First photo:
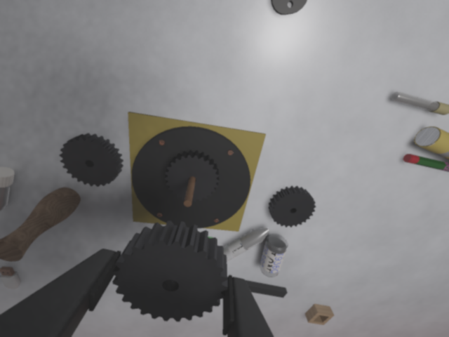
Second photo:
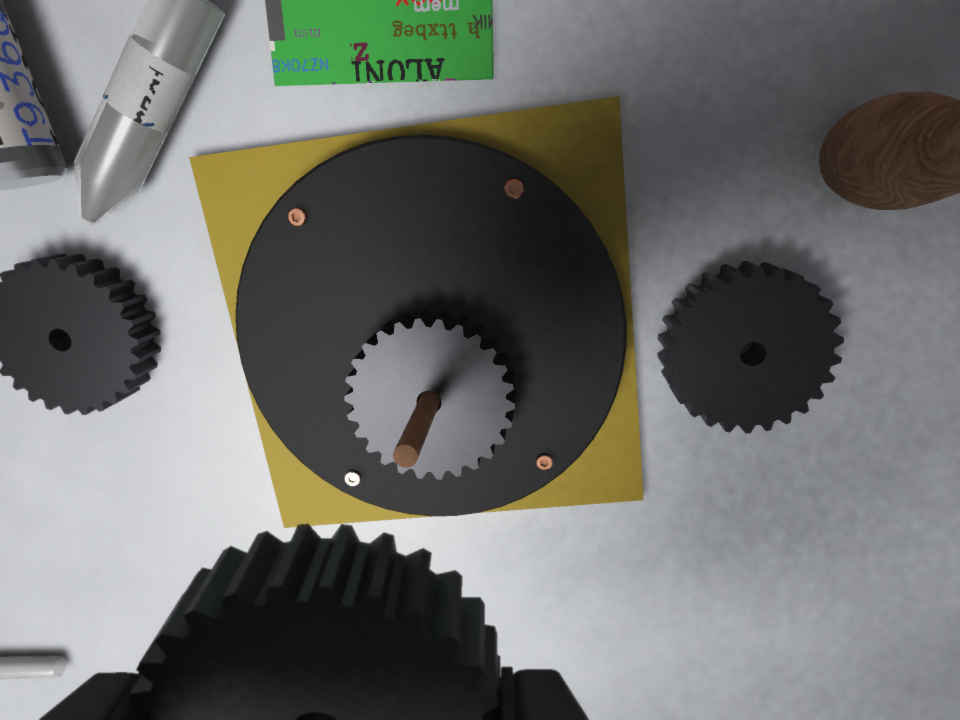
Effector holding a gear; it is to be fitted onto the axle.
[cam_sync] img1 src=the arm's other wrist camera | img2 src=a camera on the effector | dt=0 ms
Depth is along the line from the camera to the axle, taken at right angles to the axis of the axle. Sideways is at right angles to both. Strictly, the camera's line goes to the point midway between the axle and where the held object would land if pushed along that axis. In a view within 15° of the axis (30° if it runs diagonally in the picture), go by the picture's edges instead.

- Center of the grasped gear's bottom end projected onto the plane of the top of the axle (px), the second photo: (407, 483)
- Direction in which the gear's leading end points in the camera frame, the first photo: [0.00, -0.38, 0.93]
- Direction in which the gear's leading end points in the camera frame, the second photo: [0.00, -0.38, 0.93]
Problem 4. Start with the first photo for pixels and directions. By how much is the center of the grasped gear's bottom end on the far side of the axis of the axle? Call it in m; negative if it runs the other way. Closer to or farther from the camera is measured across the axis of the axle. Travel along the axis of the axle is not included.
-0.0072
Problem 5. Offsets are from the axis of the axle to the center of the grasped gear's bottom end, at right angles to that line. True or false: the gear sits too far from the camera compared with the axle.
False
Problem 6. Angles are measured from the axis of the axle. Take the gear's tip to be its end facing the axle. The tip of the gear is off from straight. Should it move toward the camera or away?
toward
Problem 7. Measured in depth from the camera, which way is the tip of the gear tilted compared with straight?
Away from the camera
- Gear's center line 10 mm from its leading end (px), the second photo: (322, 714)
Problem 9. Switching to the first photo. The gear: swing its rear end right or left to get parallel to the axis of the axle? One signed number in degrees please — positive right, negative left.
4
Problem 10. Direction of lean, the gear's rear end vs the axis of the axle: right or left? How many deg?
Left, 4°
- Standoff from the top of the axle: 0.0574 m
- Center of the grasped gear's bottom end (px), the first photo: (176, 262)
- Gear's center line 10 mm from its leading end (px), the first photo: (172, 280)
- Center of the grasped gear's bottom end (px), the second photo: (338, 658)
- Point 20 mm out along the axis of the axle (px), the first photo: (184, 221)
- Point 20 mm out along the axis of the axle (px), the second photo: (386, 497)
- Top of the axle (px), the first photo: (187, 203)
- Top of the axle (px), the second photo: (405, 456)
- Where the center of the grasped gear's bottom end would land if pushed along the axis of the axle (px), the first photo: (189, 196)
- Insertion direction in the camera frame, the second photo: [0.07, -0.30, 0.95]
